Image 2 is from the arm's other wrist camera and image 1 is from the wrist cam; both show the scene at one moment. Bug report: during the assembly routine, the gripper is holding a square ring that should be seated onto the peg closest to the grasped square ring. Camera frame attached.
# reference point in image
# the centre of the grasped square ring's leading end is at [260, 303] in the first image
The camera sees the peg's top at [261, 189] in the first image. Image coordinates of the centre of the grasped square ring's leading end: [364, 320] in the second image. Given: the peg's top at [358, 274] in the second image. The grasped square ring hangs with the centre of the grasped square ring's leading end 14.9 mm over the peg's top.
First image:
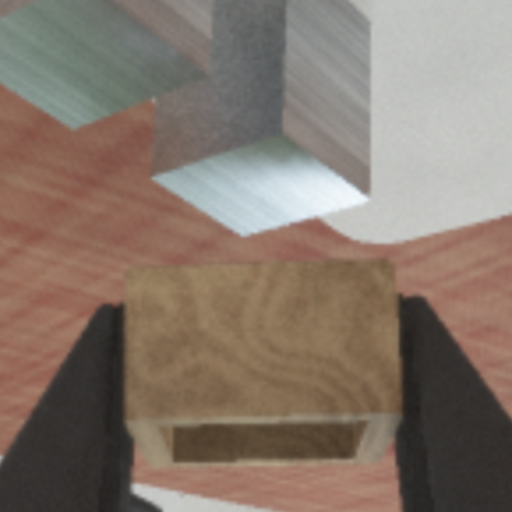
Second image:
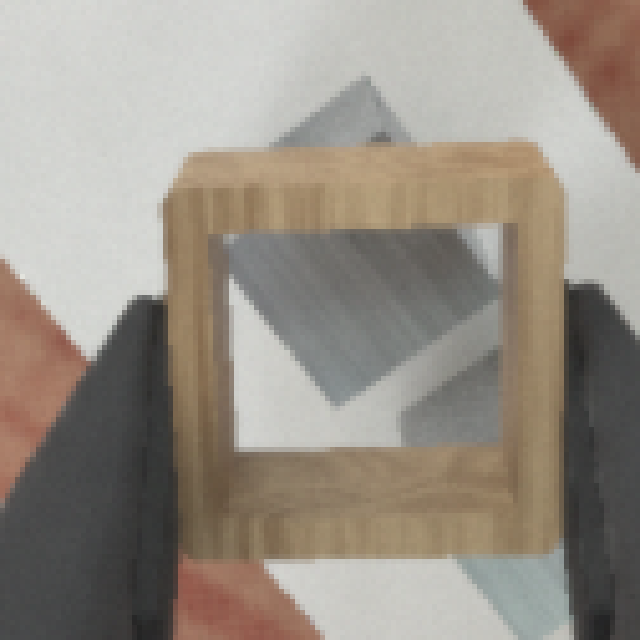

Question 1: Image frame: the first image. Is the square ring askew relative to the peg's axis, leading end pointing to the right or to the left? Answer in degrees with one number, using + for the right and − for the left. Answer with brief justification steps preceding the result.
Leading end at [260, 303]
10 mm back along its center line: [261, 383]
If it were straight, that would be at [257, 382]
The difference has a component of 4.8 px to the right
At about 8.46 px/mm, that's 4.8 / 8.46 = 0.6 mm
Its tail end leans asin(0.6 / 10) = 3° that way, so its leading end points to the left
Answer: -3
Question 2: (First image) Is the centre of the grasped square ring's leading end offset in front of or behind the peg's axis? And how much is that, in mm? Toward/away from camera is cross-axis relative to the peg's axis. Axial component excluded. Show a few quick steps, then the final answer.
The first image: leading end at [260, 303], peg at [261, 189]
The second image: leading end at [364, 320], peg at [358, 274]
Let g be the gap along the axis, d the offset away from the first image's camera, and s the offset to the right in the first image
s ≈ 0.4 mm
In the first image it looks 13.5 mm out along the axis: 0.89 g + 0.46 d = 13.5
In the second image it looks 3.9 mm out along the axis: 0.3 g - 0.94 d - 0.18 s = 3.9
Solving: g = 14.9 mm, d = 0.5 mm
Answer: 0.5 mm behind
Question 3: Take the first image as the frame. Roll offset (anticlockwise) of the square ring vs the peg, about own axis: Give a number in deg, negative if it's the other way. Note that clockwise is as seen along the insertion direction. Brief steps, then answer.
Across its leading end, its midline runs from [137, 306] to [384, 299]
Matched to the peg, that would run from [165, 326] to [367, 277]
So it's rolled about 35° clockwise
Answer: -35
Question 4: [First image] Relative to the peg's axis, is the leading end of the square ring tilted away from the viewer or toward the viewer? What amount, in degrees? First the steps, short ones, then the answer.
If it were straight, the square ring would be seen about 68° from end-on
It's seen about 72° from end-on
Its tail end leans 72 - 68 = 4° away from the viewer, so its leading end points toward the viewer
Answer: 4° toward
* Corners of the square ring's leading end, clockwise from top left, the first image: [123, 265], [396, 257], [373, 334], [149, 340]
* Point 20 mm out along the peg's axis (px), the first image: [255, 341]
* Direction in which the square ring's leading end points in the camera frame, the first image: [-0.01, -0.98, 0.21]
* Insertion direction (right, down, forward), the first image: [0.05, -0.96, 0.28]
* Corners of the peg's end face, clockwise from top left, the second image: [212, 255], [383, 129], [503, 293], [335, 410]
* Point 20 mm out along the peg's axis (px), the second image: [373, 347]
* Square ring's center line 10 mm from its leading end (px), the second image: [365, 352]
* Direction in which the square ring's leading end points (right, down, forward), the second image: [0.05, -0.34, 0.94]
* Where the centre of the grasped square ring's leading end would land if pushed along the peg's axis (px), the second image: [354, 268]
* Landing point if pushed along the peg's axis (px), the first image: [264, 191]
